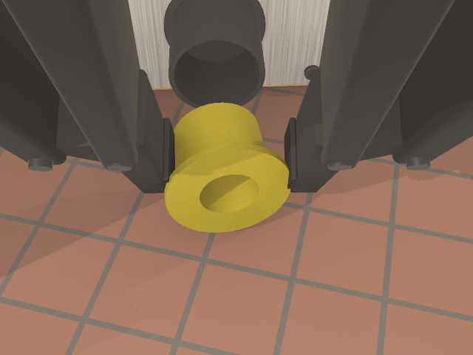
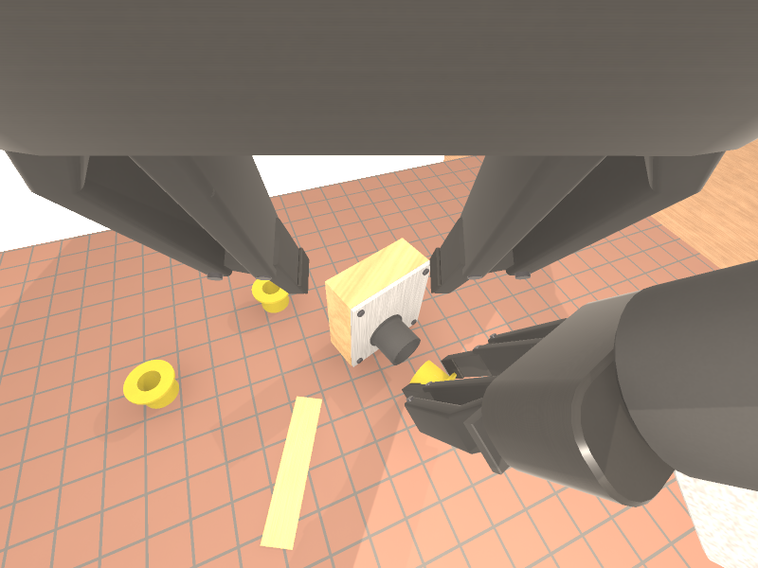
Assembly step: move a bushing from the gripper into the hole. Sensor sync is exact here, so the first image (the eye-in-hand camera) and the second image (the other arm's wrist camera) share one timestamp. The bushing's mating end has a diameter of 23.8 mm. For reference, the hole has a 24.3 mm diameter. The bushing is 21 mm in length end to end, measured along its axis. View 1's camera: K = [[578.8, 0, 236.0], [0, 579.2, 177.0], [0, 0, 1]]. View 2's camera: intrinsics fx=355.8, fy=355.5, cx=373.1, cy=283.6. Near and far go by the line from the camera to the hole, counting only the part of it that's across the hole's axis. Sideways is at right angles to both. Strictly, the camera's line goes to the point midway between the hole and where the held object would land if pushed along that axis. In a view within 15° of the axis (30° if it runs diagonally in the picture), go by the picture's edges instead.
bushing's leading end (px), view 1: [216, 135]
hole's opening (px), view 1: [217, 76]
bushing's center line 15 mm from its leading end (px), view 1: [225, 176]
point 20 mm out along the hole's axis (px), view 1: [219, 126]
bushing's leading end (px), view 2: [419, 373]
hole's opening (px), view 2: [406, 352]
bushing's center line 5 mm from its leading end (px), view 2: [425, 377]
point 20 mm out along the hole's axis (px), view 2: [426, 372]
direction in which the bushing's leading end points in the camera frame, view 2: [-0.73, -0.55, 0.41]
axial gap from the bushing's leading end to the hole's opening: 15.9 mm
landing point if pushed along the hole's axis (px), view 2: [404, 357]
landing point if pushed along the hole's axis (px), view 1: [214, 96]

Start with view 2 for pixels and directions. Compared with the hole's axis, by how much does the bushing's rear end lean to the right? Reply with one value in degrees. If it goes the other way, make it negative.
6.9

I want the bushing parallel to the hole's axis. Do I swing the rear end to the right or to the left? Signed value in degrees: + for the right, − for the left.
-6.9

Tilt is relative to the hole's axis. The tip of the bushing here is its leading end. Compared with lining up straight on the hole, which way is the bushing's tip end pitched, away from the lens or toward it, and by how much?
Toward the lens, 2.8°

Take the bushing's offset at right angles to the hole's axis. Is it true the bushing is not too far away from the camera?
No

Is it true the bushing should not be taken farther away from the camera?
Yes

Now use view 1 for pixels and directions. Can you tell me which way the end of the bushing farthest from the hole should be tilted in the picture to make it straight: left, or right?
Left

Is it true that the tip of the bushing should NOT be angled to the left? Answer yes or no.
yes
